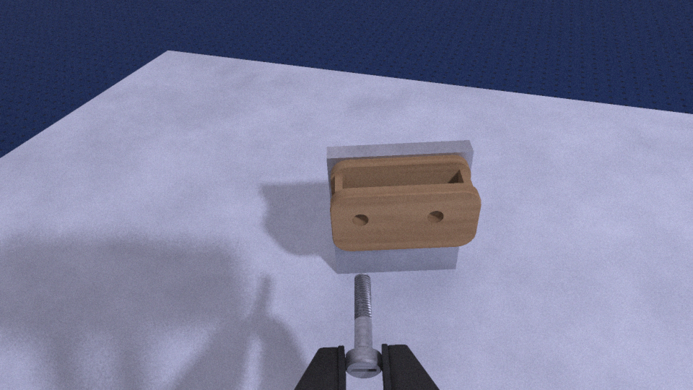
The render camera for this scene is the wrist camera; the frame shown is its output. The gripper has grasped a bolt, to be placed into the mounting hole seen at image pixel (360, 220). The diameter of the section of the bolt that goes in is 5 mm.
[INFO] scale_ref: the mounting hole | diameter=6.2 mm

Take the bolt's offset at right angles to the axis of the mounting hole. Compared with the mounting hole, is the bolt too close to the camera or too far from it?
Too close

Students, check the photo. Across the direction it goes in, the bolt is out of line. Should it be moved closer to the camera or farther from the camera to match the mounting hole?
Farther

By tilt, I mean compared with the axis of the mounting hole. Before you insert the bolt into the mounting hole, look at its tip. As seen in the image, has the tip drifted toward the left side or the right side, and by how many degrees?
The right side, 1.8 degrees

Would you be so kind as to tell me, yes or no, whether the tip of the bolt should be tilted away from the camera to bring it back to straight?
Yes

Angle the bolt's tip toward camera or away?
away
